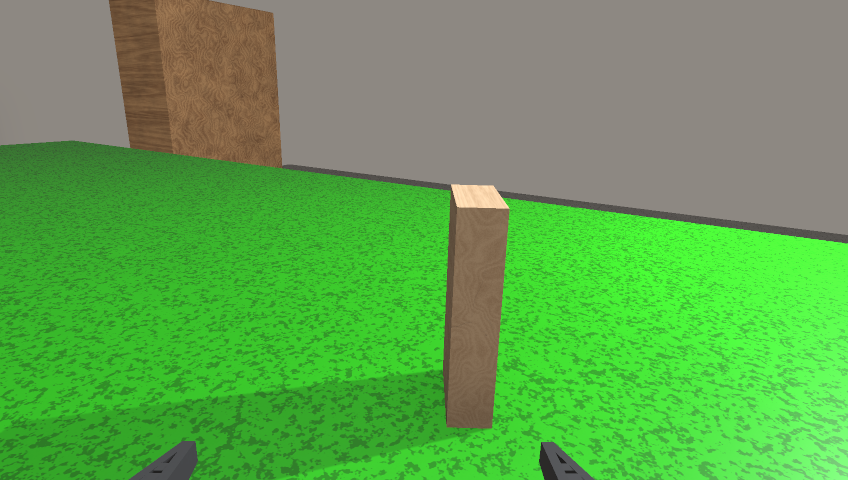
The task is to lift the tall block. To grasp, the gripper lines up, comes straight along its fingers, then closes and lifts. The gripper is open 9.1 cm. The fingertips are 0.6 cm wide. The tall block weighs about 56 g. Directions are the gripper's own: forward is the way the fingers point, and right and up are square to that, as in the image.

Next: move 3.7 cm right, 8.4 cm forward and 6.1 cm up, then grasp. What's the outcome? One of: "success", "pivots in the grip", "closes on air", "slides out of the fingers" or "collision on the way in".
closes on air

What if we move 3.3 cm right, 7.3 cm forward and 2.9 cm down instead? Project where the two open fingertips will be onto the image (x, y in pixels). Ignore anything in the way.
(355, 385) and (566, 386)

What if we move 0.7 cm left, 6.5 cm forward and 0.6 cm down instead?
(247, 347) and (478, 349)

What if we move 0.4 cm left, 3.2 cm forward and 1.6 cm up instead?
(222, 335) and (508, 338)

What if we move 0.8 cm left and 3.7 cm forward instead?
(219, 372) and (490, 375)

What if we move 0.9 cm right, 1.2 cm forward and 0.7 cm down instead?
(246, 440) and (556, 441)
